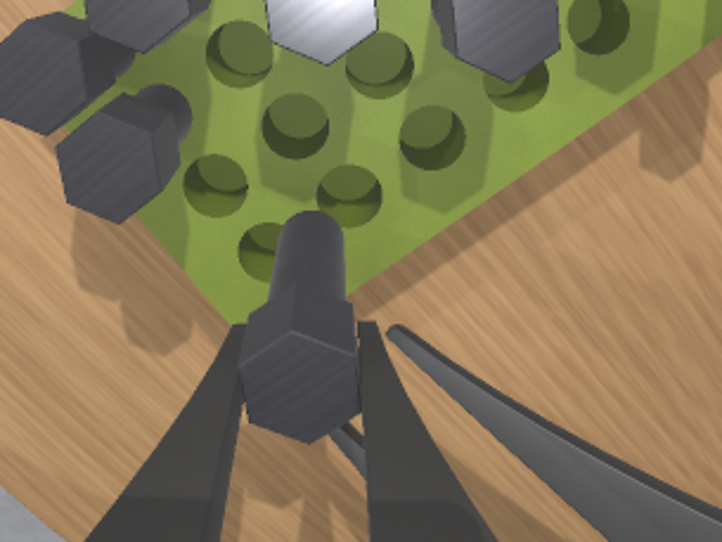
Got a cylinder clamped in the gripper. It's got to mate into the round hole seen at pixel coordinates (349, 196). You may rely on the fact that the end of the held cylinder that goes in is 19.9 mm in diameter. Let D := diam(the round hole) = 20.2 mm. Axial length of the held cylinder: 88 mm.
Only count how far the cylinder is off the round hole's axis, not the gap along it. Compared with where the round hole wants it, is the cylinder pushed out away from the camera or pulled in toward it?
Pushed out

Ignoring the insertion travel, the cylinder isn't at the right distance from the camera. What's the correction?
Bring it closer to the camera.

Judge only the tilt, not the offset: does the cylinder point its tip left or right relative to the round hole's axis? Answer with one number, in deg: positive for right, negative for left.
0

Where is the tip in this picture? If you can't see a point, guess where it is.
x=311, y=241

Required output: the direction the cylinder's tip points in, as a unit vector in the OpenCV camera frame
[-0.02, -0.33, 0.94]

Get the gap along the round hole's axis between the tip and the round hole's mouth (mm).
5.5 mm

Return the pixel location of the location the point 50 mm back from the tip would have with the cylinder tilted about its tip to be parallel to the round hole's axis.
x=306, y=311

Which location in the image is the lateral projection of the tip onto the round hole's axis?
x=349, y=202

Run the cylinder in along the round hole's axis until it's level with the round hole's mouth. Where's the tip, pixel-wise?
x=312, y=235
